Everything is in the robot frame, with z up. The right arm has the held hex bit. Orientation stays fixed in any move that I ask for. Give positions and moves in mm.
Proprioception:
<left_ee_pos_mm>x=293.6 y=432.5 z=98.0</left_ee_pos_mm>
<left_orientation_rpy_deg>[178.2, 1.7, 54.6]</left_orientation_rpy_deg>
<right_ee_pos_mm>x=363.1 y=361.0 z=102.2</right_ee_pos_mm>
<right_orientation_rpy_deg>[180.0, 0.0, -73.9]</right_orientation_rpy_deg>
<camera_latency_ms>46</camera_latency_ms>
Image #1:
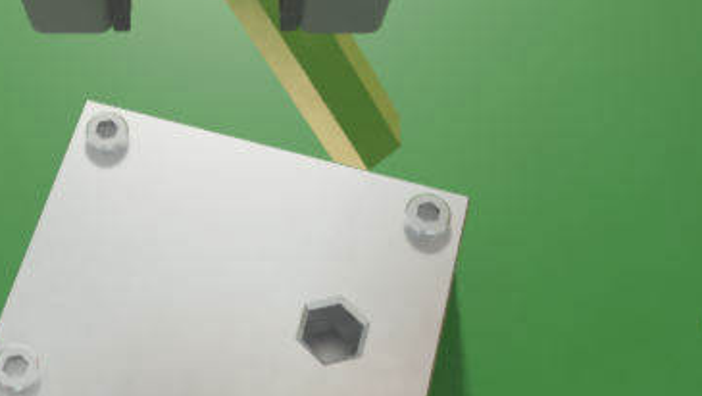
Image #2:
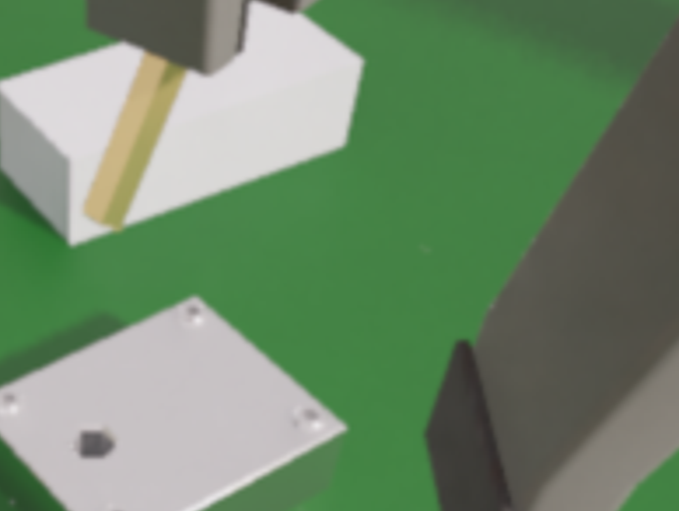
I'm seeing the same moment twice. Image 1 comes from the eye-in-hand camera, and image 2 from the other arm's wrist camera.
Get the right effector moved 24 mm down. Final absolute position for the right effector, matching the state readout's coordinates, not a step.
x=363.1 y=361.0 z=78.2
